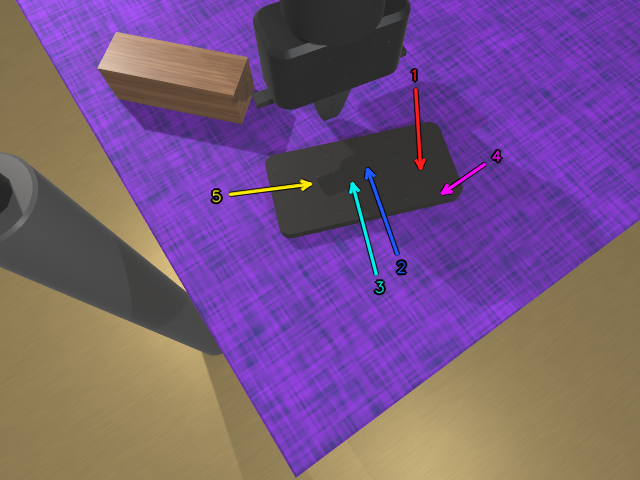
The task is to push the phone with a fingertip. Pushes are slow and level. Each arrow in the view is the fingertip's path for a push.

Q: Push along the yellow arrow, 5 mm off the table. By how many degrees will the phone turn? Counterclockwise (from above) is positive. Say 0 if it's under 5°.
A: 0
